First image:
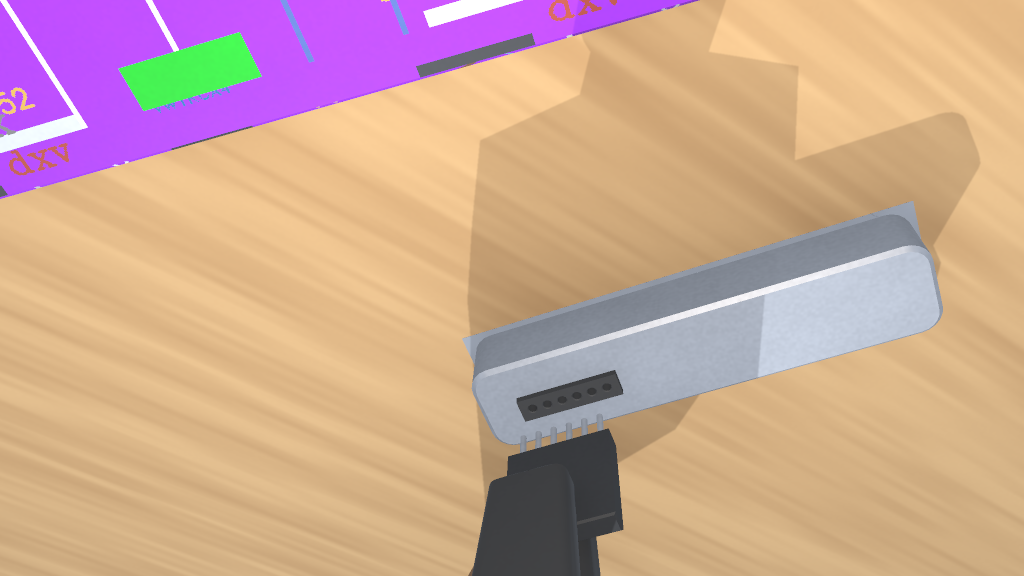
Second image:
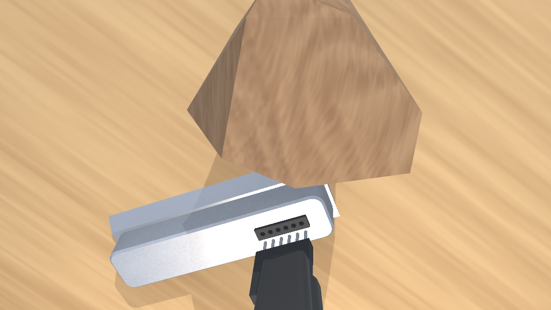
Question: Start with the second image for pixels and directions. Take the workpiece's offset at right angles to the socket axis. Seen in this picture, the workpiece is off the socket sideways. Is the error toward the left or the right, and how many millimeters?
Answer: Toward the right, 1.2 mm
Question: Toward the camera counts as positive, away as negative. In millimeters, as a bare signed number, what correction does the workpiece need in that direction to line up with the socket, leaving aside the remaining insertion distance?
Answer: -1.5
